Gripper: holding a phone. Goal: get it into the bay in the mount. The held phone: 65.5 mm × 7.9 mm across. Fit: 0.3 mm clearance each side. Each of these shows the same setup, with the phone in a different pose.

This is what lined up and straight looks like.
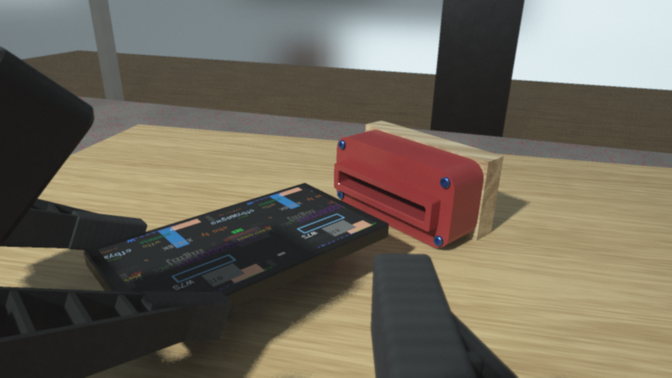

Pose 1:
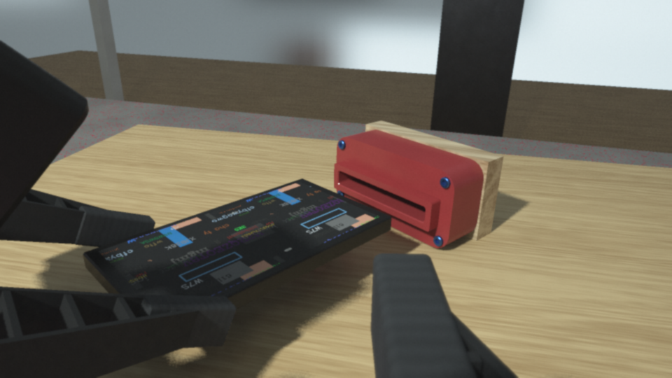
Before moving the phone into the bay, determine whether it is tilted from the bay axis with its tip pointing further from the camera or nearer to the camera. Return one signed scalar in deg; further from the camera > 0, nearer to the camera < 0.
2.6
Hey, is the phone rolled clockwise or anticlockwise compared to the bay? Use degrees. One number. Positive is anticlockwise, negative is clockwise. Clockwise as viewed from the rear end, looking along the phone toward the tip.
0.0
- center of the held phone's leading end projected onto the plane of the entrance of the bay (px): (377, 189)
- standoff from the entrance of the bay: 25.6 mm

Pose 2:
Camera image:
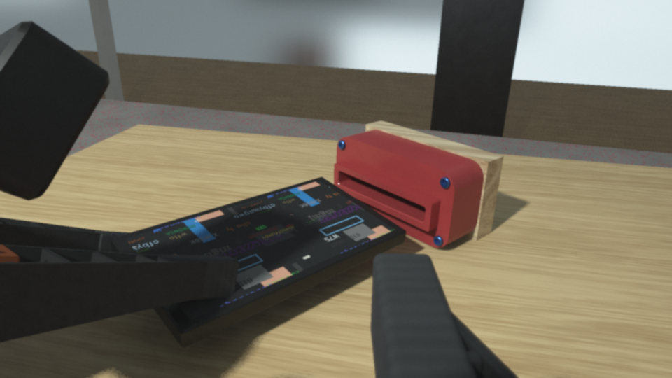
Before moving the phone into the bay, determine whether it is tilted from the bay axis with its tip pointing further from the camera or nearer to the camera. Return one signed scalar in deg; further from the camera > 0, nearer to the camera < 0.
1.3
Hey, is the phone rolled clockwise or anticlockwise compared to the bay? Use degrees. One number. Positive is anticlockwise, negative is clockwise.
-7.8
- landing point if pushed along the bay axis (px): (380, 199)
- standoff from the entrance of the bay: 15.3 mm

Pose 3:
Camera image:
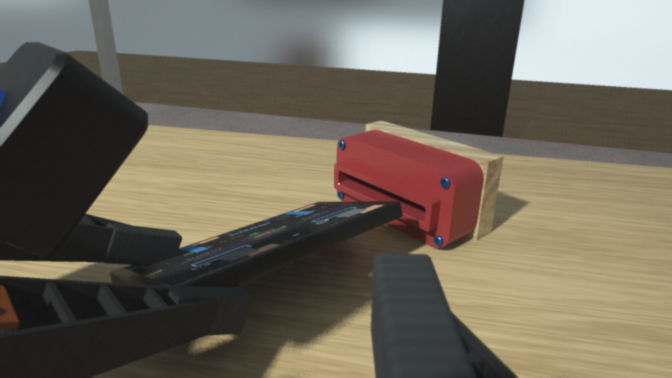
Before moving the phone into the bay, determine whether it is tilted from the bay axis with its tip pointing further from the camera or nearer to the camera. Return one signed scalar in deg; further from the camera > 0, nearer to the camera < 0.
0.5
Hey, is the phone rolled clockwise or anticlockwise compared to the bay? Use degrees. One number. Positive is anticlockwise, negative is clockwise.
19.9
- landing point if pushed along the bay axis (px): (380, 199)
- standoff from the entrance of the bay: 18.1 mm

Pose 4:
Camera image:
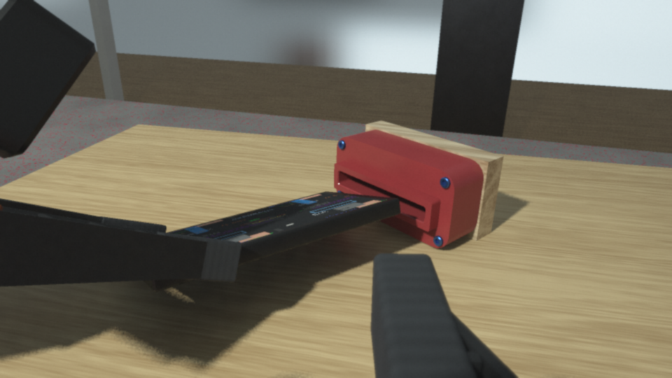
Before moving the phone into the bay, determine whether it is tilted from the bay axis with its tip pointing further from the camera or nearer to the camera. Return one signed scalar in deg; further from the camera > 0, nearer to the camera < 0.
-4.7
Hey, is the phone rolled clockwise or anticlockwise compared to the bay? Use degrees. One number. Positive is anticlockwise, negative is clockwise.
17.1
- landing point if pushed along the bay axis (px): (377, 194)
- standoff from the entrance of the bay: 13.5 mm

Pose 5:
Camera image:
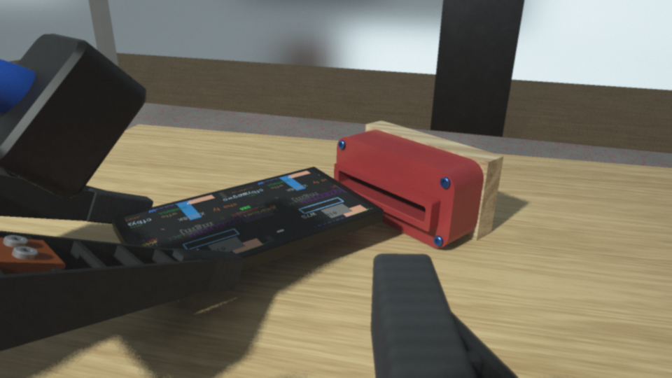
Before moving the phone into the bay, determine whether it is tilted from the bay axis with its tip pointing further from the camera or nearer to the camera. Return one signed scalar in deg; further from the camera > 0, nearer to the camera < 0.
-5.2
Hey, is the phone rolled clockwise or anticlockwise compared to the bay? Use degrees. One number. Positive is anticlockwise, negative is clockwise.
-2.7
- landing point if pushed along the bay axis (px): (358, 187)
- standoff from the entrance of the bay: 9.7 mm

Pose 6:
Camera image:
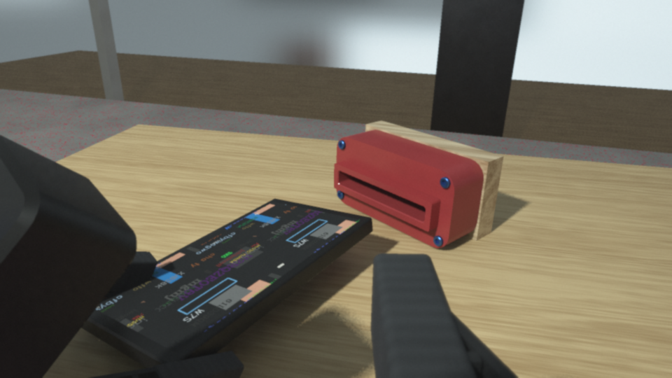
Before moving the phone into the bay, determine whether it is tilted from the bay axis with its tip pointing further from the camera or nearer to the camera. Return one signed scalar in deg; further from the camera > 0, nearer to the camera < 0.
9.6
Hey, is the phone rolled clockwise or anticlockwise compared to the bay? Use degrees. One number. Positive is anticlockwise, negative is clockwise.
6.8
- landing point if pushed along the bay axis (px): (366, 196)
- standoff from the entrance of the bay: 33.9 mm

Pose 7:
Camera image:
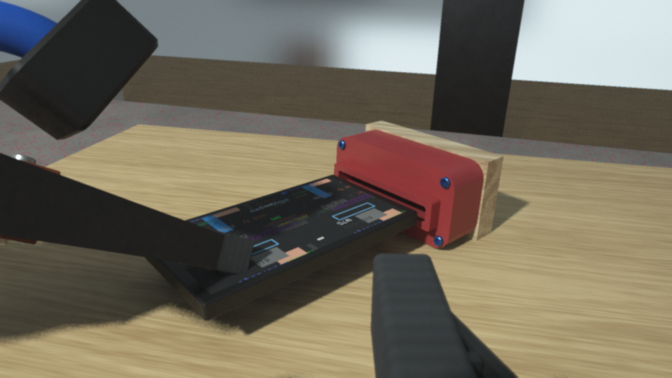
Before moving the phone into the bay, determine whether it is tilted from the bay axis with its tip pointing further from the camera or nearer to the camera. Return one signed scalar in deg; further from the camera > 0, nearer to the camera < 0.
0.0
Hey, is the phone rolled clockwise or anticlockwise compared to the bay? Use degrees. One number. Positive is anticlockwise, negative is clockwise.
0.0
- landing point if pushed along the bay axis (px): (377, 195)
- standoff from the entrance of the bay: 4.5 mm
